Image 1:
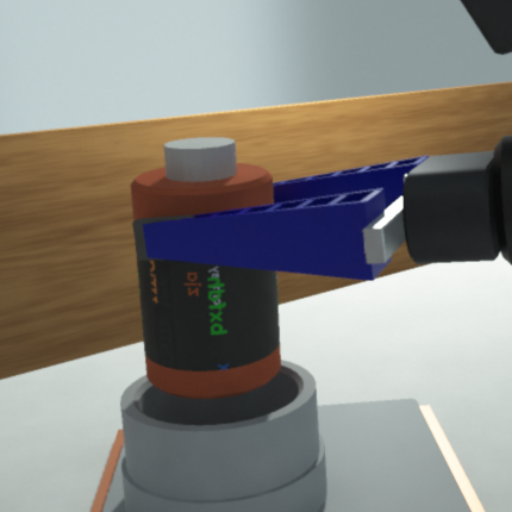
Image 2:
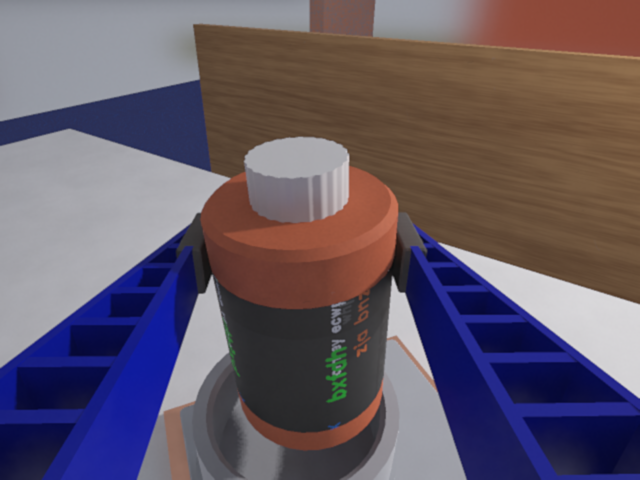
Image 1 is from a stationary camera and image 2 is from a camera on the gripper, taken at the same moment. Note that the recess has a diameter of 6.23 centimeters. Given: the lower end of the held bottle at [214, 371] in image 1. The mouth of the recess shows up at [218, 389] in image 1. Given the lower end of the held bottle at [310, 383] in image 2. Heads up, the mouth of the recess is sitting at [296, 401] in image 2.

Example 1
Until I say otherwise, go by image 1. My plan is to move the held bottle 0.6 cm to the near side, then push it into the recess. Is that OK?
Not yet. Tilt the held bottle's upper end 3.3 degrees to the far side, pivoting on its lower end. Then make that move, and push it straight in.
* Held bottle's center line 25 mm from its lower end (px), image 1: [210, 311]
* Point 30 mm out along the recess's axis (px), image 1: [213, 315]
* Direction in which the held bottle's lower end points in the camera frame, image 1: [0.04, 0.97, 0.23]
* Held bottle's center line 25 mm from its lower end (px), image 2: [307, 337]
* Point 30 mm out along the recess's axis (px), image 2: [295, 343]
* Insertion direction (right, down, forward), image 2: [-0.01, 0.86, 0.52]
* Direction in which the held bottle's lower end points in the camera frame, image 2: [0.03, 0.84, 0.55]
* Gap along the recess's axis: 0.5 cm
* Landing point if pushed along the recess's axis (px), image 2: [310, 392]
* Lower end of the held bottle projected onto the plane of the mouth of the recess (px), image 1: [215, 383]
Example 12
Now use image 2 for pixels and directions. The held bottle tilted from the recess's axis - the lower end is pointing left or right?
Right
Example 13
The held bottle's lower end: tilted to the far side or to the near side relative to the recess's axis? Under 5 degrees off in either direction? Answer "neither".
neither
